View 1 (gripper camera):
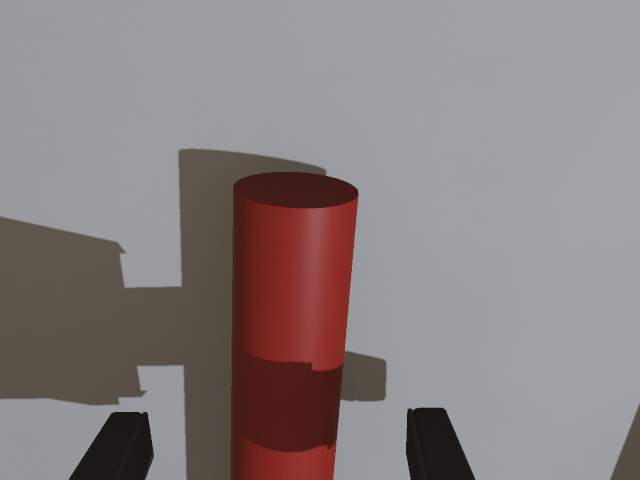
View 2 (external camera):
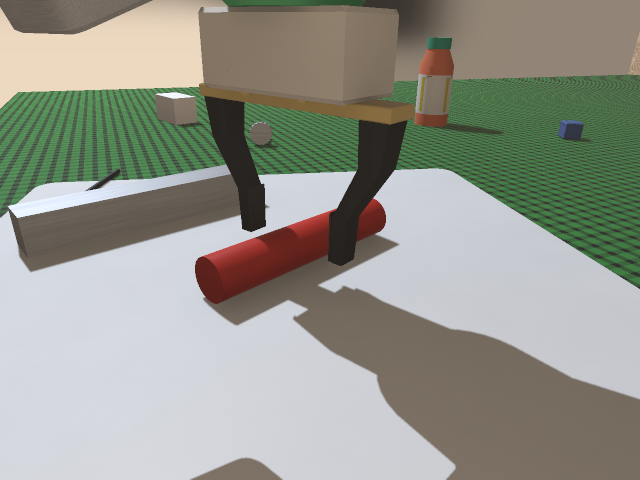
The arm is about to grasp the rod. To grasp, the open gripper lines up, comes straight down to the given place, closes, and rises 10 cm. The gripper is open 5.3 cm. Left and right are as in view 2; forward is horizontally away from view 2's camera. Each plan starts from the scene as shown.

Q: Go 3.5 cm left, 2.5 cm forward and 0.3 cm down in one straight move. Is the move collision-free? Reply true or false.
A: false

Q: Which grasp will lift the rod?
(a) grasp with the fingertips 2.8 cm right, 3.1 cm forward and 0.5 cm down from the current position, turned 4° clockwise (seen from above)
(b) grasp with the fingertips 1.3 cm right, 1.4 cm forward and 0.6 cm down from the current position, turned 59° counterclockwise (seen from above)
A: (a)

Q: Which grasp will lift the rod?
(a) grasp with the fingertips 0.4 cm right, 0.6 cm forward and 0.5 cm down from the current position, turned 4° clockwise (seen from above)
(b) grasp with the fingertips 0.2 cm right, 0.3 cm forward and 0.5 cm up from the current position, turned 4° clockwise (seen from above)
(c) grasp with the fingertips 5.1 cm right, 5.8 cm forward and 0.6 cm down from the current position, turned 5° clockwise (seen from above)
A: (a)
